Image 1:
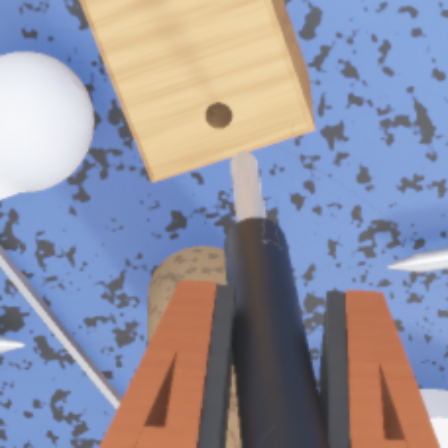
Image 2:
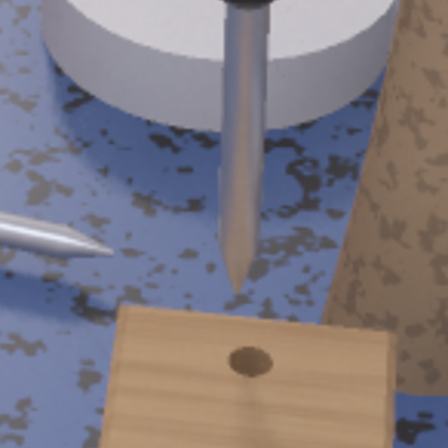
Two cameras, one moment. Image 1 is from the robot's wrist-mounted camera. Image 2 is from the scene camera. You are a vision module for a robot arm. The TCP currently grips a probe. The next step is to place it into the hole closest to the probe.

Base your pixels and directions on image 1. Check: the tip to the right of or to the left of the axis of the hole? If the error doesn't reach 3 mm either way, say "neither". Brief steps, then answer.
Tip at (242, 151), hole at (218, 115)
Gap along the axis ≈ 4.7 mm
Pushed straight in, it lands at (242, 142)
Its miss has a component of 26.5 px right
Scale that way ≈ 5.59 px/mm
Offset = 26.5 / 5.59 = 4.7 mm
=> right

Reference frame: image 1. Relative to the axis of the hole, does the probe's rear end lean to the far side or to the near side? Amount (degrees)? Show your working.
If it were straight, the probe would be seen about 20° from end-on
It's seen about 19° from end-on
Its rear end leans 20 - 19 = 1° to the near side, so its tip points to the far side
=> 1° to the near side

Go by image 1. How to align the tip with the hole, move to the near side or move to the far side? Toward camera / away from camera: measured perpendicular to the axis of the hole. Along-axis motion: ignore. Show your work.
Image 1: tip at (242, 151), hole at (218, 115)
Image 2: tip at (236, 291), hole at (250, 361)
Let g be the gap along the axis, d the offset away from image 1's camera, and s the offset to the right in image 1
s ≈ 4.7 mm
In image 1 it looks 5.7 mm out along the axis: 0.32 g + 0.95 d - 0.03 s = 5.7
In image 2 it looks 7.6 mm out along the axis: 0.74 g + 0.61 d + 0.26 s = 7.6
Solving: g = 4.9 mm, d = 4.5 mm
=> near side

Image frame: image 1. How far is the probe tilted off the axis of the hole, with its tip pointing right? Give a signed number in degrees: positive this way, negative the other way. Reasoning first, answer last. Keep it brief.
Tip at (242, 151)
50 mm back along its center line: (259, 272)
If it were straight, that would be at (233, 279)
The difference has a component of 24.7 px right
At about 7.38 px/mm, that's 24.7 / 7.38 = 3.3 mm
Its rear end leans asin(3.3 / 50) = 4° that way, so its tip points left
=> -4

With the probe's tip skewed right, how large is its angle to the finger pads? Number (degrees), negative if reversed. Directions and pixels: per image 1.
-6

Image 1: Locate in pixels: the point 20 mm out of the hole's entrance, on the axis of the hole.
(213, 154)

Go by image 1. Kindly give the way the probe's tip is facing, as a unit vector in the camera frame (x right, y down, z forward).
[-0.12, -0.35, 0.93]

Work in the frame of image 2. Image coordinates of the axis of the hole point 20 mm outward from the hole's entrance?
(270, 222)

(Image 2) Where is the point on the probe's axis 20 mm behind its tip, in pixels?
(242, 147)

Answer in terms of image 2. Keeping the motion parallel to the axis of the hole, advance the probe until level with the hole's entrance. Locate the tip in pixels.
(232, 323)
